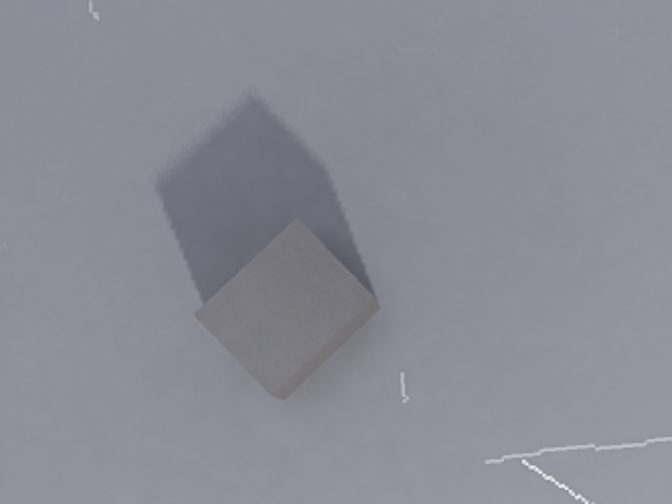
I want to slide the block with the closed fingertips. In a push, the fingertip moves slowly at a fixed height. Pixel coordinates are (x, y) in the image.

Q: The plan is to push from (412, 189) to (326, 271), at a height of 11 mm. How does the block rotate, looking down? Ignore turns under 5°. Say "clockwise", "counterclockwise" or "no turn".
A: no turn
